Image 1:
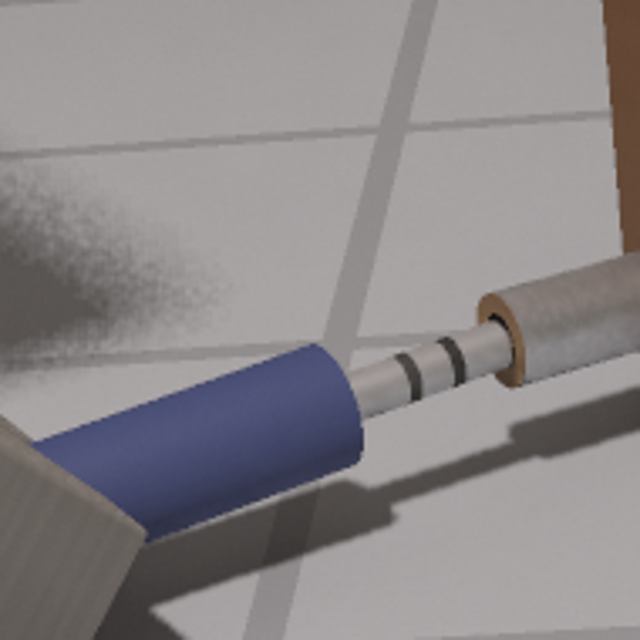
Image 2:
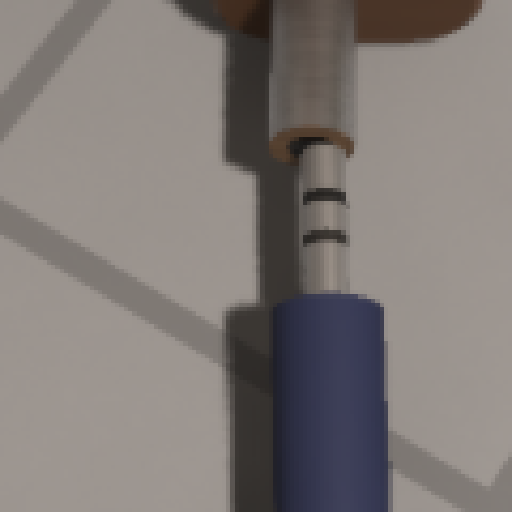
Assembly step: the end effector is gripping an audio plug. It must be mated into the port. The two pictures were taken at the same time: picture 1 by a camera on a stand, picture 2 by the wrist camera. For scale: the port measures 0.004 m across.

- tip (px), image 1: (504, 342)
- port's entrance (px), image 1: (501, 340)
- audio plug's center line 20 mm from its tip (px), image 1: (253, 433)
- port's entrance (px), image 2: (311, 147)
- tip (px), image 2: (322, 148)
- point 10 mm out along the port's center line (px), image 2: (310, 261)
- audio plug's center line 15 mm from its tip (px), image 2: (327, 325)
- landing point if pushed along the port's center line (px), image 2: (322, 145)
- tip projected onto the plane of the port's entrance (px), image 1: (507, 341)
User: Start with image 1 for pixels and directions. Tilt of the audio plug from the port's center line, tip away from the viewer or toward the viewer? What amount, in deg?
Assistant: away, 1°
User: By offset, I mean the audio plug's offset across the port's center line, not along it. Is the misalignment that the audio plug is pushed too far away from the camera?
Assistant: No
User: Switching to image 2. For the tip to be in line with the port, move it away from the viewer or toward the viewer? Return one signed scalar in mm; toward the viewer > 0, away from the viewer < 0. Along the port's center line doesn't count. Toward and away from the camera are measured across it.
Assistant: -0.3
